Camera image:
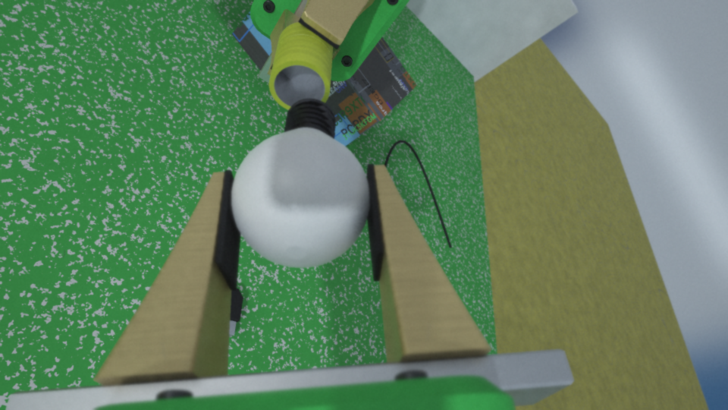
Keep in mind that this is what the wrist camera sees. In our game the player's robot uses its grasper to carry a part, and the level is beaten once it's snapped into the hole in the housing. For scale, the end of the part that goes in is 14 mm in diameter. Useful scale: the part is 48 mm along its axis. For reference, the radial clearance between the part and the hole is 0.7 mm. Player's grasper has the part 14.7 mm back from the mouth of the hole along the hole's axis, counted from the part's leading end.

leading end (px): x=311, y=118
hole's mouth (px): x=299, y=87
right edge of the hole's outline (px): x=324, y=92
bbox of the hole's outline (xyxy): [274, 65, 324, 108]
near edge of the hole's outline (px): x=302, y=65
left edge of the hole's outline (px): x=274, y=83
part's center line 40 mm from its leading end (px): x=299, y=223
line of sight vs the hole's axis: 34°
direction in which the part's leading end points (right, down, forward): [-0.01, -0.72, 0.69]
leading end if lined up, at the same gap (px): x=295, y=117
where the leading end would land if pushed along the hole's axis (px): x=314, y=88
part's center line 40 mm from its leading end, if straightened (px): x=299, y=228
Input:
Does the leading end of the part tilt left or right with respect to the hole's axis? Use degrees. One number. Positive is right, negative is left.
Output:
0
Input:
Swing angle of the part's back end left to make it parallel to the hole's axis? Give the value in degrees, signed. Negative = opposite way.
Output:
0
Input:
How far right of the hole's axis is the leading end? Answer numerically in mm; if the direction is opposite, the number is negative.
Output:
5
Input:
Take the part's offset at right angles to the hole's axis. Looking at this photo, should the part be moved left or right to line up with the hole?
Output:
It should be moved left.
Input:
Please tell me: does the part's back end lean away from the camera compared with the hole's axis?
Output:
no
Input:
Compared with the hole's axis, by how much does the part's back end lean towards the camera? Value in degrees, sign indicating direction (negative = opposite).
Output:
2
